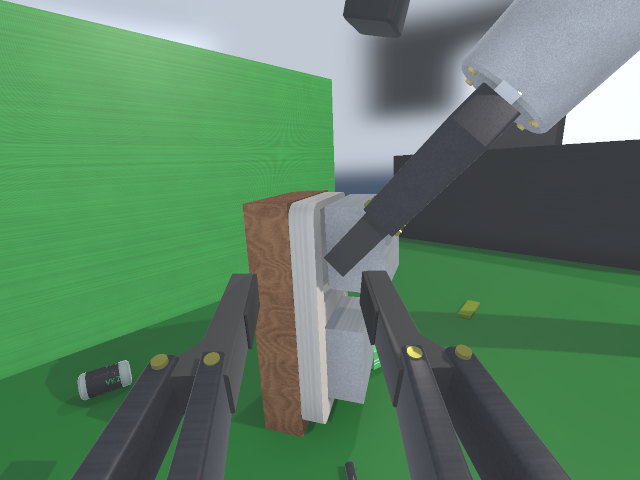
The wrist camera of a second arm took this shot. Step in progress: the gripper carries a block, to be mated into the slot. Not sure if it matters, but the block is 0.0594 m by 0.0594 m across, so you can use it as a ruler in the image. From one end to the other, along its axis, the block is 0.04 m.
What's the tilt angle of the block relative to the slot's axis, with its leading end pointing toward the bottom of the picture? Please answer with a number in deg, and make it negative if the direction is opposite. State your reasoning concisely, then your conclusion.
Leading end at [340, 237]
30 mm back along its center line: [378, 239]
If it were straight, that would be at [379, 238]
The difference has a component of 0.9 px toward the bottom of the picture
At about 1.35 px/mm, that's 0.9 / 1.35 = 0.7 mm
Its rear end leans asin(0.7 / 30) = 1° that way, so its leading end points toward the top of the picture
So: -1

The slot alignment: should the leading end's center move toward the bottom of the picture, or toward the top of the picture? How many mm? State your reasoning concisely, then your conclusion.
Leading end at [340, 237], slot at [334, 245]
Gap along the axis ≈ 4.5 mm
Pushed straight in, it lands at [334, 237]
Its miss has a component of 7.9 px toward the top of the picture
Scale that way ≈ 1.28 px/mm
Offset = 7.9 / 1.28 = 6.2 mm
So: 6.2 mm down

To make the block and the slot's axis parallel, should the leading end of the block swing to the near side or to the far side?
near side

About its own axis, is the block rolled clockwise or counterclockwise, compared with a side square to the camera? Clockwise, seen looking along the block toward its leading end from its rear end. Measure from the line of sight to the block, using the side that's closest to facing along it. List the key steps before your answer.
Across its leading end, its midline runs from [338, 199] to [341, 273]
Square to the camera, that would run from [342, 199] to [338, 276]
So it's rolled about 16° counterclockwise
So: counterclockwise

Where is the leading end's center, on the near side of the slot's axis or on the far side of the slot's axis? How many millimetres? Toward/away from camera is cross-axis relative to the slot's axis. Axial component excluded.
Unclear from this view: probably between 8.0 mm to the near side and 6.0 mm to the far side. A closer look or another angle would help.

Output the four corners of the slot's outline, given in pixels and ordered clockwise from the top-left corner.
[320, 209], [342, 198], [344, 272], [324, 303]

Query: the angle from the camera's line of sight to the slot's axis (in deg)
76

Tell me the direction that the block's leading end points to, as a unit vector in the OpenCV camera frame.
[-0.92, -0.05, 0.40]

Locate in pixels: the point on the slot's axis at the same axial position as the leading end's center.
[339, 245]

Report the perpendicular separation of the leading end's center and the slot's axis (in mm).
6.3
